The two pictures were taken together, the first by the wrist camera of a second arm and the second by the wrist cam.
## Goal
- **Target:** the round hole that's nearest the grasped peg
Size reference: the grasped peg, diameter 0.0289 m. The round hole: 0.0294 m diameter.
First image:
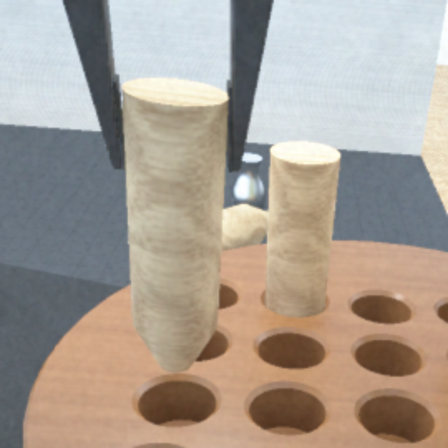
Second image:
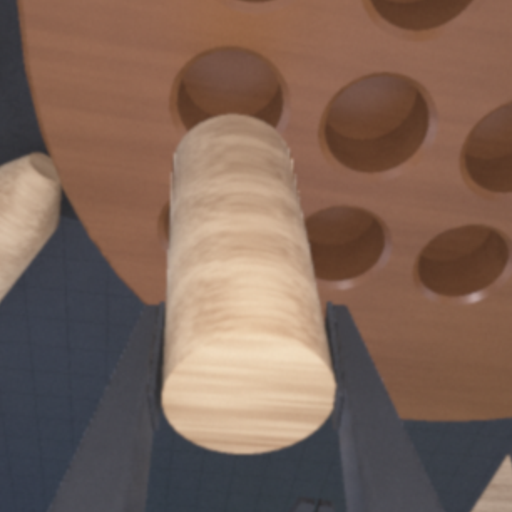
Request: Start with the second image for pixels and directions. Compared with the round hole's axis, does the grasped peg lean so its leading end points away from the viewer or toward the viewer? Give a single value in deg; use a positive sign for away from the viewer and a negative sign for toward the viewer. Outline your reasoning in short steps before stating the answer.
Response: If it were straight, the grasped peg would be seen about 28° from end-on
It's seen about 28° from end-on
Its tail end leans 28 - 28 = 0°
Answer: 0
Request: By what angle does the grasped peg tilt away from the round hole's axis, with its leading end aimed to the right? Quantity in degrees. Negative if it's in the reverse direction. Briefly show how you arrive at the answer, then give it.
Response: Leading end at (229,136)
50 mm back along its center line: (238,253)
If it were straight, that would be at (226,253)
The difference has a component of 12.6 px to the right
At about 4.83 px/mm, that's 12.6 / 4.83 = 2.6 mm
Its tail end leans asin(2.6 / 50) = 3° that way, so its leading end points to the left
Answer: -3
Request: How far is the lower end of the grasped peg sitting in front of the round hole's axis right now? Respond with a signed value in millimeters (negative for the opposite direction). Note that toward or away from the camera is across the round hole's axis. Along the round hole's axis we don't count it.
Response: 0.0
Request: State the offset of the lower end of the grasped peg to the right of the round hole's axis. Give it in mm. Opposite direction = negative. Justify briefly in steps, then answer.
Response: Leading end at (229,136), round hole at (230,107)
Gap along the axis ≈ 16.3 mm
Pushed straight in, it lands at (230,107)
Its miss has a component of 0.8 px to the right
Scale that way ≈ 3.65 px/mm
Offset = 0.8 / 3.65 = 0.2 mm
Answer: 0.2
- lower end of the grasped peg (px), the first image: (175,363)
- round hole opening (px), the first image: (177,399)
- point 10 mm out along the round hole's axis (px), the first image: (175,377)
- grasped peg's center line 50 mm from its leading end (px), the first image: (175,231)
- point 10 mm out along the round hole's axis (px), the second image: (229,124)
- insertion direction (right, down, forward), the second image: [0.00, -0.69, 0.72]
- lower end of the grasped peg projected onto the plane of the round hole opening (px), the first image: (177,399)
